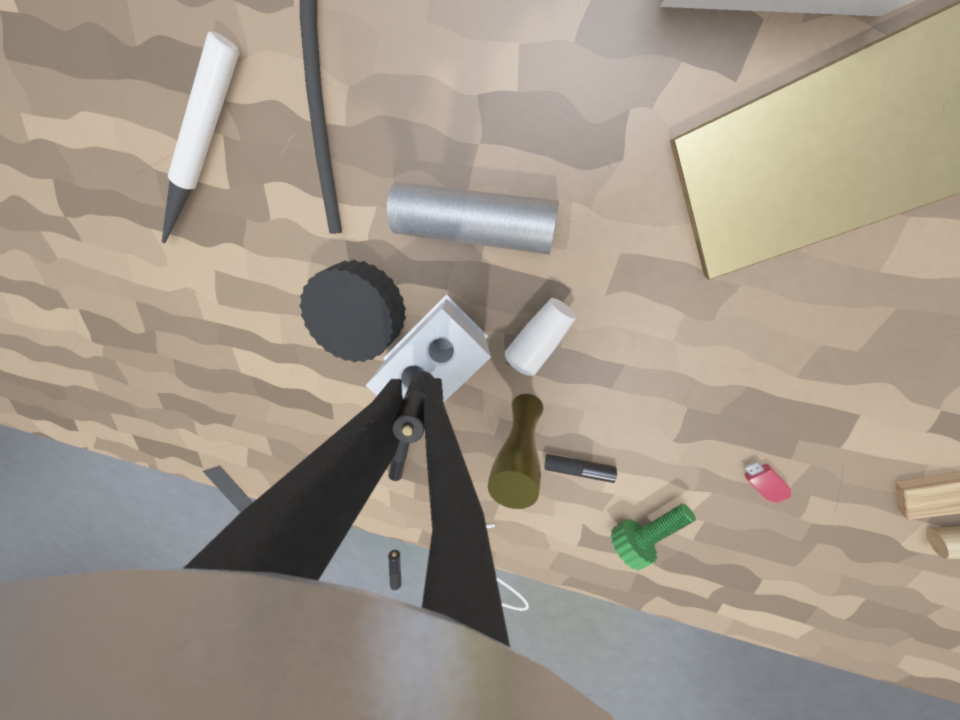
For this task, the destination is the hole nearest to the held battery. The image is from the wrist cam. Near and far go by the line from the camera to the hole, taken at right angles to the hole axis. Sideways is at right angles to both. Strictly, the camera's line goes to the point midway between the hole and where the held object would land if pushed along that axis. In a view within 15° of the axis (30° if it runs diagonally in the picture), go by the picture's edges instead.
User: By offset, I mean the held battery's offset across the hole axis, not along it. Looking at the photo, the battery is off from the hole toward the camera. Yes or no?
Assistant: Yes

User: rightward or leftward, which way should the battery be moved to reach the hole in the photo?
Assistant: leftward

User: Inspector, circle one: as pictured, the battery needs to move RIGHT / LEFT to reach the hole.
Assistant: Left

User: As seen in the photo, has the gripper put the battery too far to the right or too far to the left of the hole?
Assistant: It has put it too far to the right.

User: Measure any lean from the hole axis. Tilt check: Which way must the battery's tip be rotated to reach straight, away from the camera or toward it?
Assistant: The tip must be rotated 3.0° away from the camera.

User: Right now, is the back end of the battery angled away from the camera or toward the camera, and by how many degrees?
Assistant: Away from the camera, 3.0 degrees
